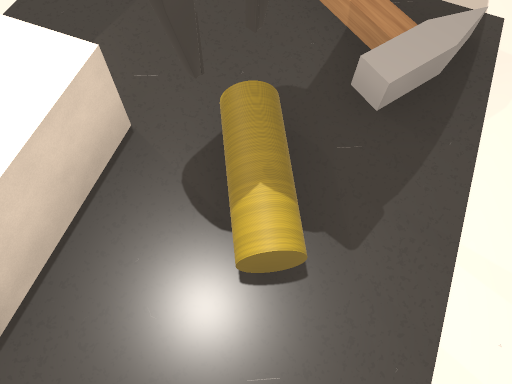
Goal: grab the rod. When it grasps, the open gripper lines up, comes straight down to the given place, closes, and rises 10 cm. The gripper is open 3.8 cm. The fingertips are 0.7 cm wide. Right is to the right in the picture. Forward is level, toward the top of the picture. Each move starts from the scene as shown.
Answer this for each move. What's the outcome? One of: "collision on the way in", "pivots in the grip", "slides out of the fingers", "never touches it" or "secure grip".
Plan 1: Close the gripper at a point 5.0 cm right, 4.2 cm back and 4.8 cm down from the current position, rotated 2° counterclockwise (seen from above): collision on the way in
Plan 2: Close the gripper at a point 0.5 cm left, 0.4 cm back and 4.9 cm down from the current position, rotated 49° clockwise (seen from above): collision on the way in
